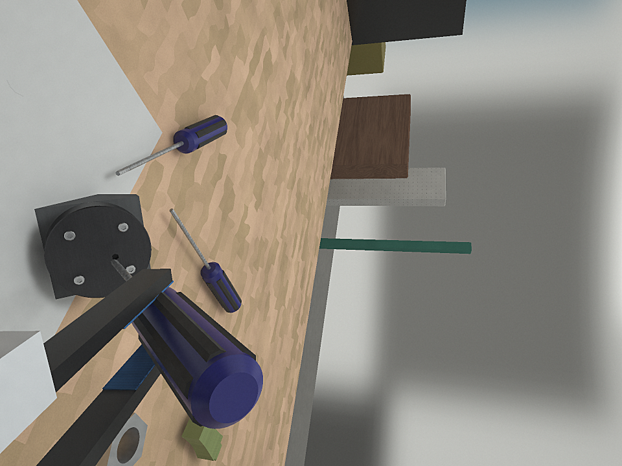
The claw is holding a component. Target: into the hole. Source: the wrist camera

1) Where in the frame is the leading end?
(114, 262)

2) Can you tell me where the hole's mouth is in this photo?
(115, 256)

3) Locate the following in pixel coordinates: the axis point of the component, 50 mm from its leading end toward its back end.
(137, 288)

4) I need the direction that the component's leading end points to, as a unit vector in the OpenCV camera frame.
[-0.59, -0.16, 0.79]

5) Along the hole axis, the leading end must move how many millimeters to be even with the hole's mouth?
9.8 mm

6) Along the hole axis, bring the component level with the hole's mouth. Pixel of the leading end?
(111, 257)

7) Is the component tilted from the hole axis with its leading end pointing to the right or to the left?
left

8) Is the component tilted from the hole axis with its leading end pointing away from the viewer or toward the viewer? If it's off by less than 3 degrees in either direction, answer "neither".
neither

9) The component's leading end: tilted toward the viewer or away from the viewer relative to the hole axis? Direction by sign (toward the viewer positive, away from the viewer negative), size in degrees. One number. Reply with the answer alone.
-1

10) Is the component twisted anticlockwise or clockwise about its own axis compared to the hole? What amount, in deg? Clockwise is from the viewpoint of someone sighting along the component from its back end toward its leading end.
Hard to tell from this view: somewhere between 9 degrees clockwise and 32 degrees anticlockwise. A closer look or another angle would help.
